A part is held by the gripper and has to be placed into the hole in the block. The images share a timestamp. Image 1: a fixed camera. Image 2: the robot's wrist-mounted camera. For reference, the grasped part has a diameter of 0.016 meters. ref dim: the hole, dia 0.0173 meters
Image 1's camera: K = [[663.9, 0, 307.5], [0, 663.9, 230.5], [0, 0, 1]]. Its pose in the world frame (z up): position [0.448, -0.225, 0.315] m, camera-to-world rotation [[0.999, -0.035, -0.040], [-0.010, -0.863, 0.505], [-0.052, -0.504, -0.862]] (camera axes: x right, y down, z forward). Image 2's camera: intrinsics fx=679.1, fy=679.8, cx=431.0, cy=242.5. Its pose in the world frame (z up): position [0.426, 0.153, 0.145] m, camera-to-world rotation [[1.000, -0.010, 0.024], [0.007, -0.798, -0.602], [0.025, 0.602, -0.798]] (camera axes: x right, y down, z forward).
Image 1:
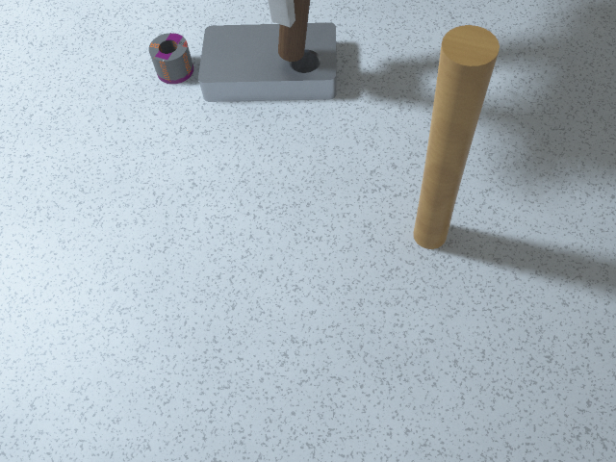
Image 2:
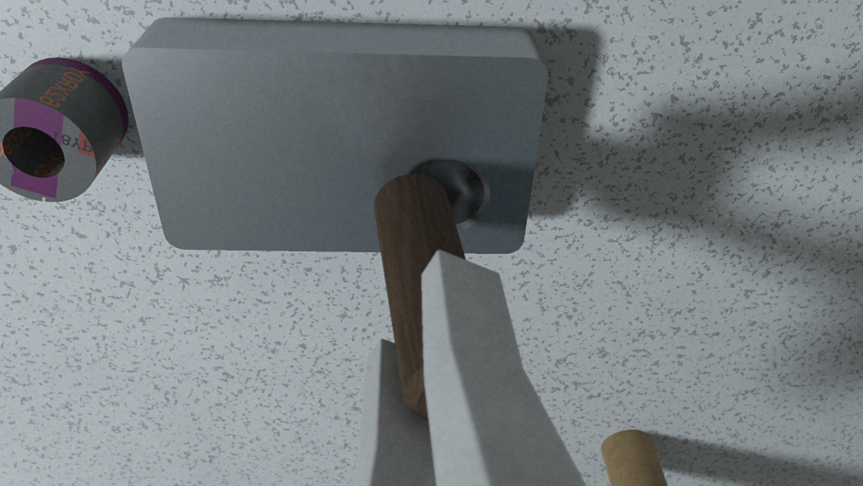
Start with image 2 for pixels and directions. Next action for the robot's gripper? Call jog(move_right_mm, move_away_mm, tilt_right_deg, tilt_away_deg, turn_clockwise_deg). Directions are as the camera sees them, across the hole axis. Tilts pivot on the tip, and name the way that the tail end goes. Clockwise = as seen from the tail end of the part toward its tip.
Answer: jog(8.1, 2.8, -8, -4, 0)
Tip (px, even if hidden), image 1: (291, 53)
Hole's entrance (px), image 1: (304, 61)
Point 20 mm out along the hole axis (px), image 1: (303, 36)
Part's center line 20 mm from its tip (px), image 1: (293, 30)
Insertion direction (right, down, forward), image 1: [0.05, 0.50, 0.86]
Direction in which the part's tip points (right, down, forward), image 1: [-0.08, 0.45, 0.89]
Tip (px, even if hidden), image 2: (409, 199)
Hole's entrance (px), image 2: (446, 197)
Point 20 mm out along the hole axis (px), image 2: (450, 252)
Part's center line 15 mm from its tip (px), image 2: (419, 243)
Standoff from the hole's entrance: 4 mm
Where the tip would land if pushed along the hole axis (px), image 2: (409, 188)
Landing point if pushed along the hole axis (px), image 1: (291, 58)
